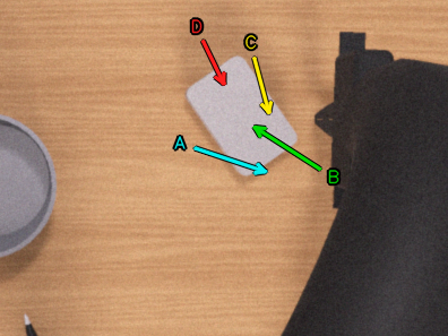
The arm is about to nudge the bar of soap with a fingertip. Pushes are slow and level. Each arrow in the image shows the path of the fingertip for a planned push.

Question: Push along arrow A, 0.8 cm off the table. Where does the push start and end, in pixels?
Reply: From [195, 148] to [265, 171]

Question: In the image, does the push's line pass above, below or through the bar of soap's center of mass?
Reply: Below it

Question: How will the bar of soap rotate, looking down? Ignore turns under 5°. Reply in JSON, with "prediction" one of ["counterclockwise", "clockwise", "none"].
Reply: {"prediction": "counterclockwise"}
